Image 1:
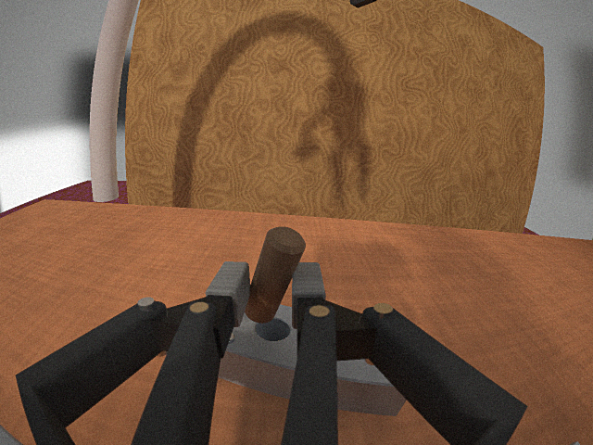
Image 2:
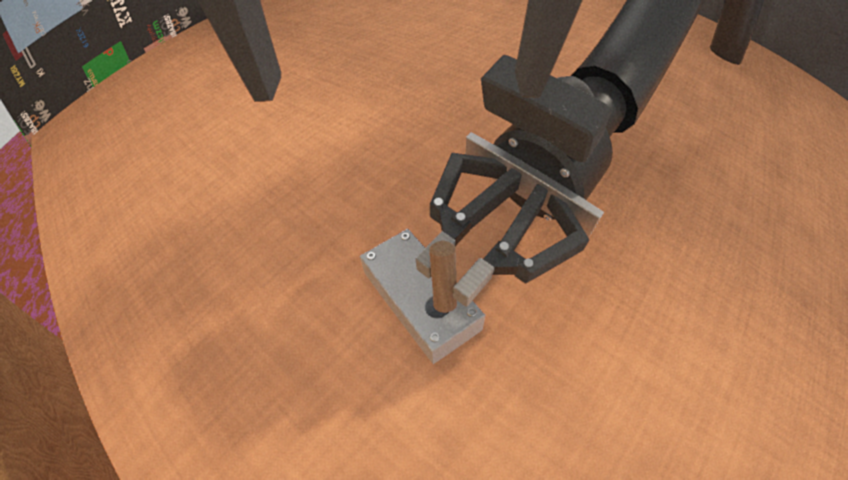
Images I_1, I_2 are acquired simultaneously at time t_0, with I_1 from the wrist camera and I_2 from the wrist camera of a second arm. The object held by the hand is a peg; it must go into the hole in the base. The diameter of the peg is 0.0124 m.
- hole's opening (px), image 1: (273,328)
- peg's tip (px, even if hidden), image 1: (258,312)
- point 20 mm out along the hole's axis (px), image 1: (274,288)
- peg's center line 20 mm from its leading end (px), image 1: (271,278)
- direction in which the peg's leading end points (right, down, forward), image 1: [-0.31, 0.80, 0.51]
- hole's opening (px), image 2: (437,306)
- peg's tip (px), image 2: (445,306)
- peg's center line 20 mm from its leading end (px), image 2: (443,276)
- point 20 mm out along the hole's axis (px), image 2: (437,288)
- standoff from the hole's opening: 8 mm
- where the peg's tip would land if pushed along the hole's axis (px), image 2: (445,312)
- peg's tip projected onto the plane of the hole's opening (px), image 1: (258,327)
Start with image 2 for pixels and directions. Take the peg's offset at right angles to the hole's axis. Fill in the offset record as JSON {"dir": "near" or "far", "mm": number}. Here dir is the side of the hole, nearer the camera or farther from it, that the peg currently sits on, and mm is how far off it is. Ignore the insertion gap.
{"dir": "near", "mm": 4}
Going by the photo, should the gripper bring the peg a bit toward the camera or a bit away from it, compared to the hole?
A bit away from the camera, 4 mm.
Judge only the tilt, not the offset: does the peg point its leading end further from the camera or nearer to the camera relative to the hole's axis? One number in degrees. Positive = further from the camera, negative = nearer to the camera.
-19
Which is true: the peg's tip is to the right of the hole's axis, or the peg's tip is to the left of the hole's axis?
right
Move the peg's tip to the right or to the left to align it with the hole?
left
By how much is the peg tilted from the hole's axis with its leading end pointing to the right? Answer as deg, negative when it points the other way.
+2
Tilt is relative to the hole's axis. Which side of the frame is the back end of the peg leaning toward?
Left
